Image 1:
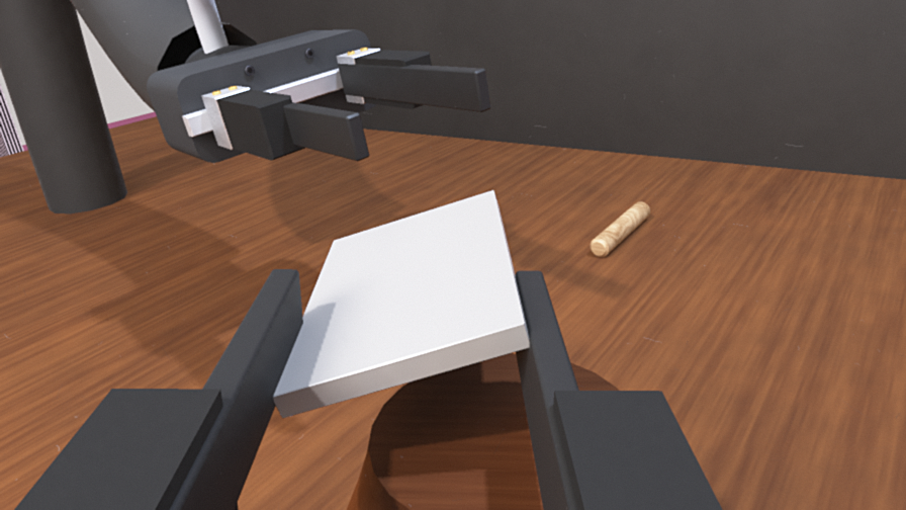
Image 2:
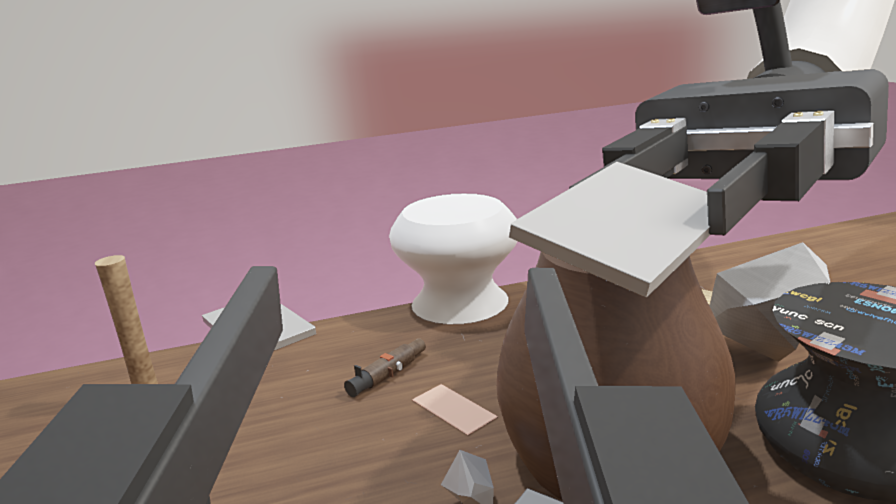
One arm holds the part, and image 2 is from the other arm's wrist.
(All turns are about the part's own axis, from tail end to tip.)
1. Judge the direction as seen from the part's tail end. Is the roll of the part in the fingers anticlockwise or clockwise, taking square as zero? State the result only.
Anticlockwise
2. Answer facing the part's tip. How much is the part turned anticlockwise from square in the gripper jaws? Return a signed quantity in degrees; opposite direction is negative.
-18.6
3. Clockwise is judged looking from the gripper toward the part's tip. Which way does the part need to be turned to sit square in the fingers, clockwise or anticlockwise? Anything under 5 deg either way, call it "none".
Clockwise
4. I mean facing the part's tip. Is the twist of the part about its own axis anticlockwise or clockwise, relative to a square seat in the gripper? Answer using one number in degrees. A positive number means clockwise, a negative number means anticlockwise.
18.6
